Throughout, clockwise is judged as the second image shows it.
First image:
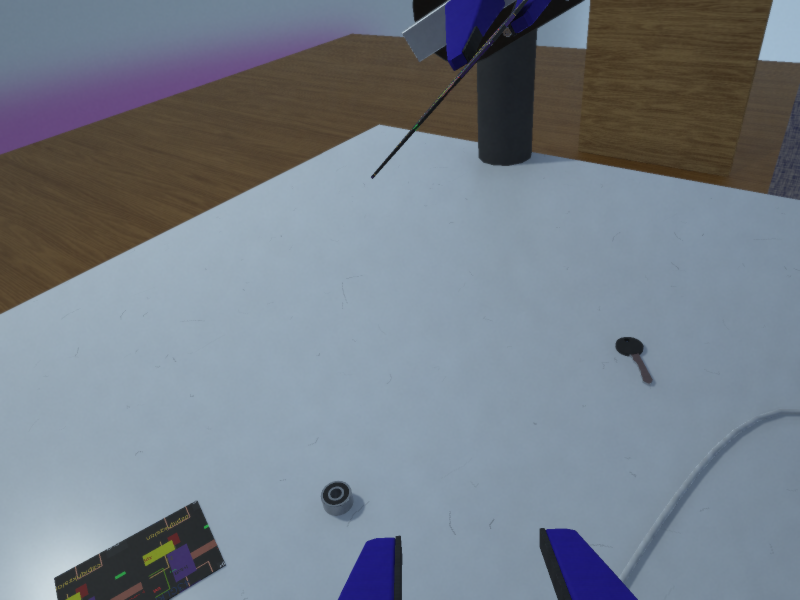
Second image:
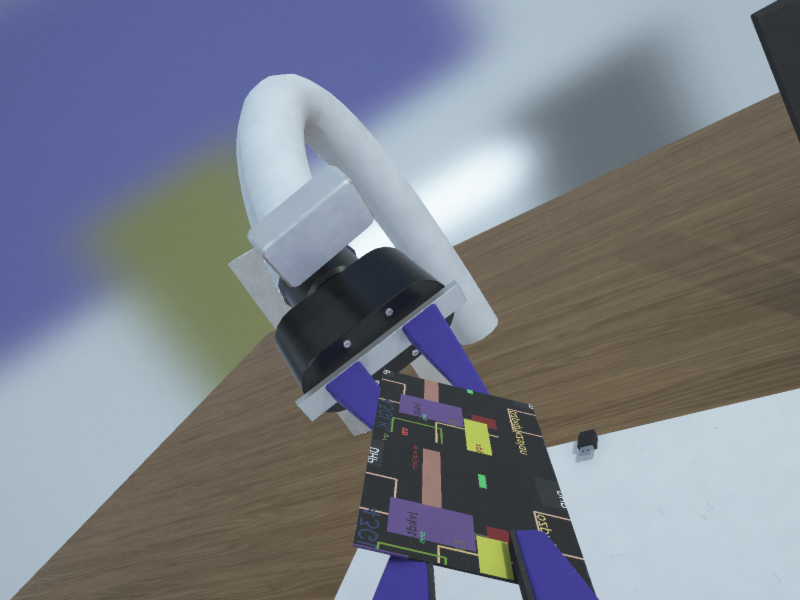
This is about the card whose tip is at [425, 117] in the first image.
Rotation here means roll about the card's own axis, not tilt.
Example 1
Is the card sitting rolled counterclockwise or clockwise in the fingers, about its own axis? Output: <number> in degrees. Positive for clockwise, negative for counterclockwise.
17

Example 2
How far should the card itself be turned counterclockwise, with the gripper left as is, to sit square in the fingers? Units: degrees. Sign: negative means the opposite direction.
17

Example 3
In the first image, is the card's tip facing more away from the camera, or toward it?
Toward
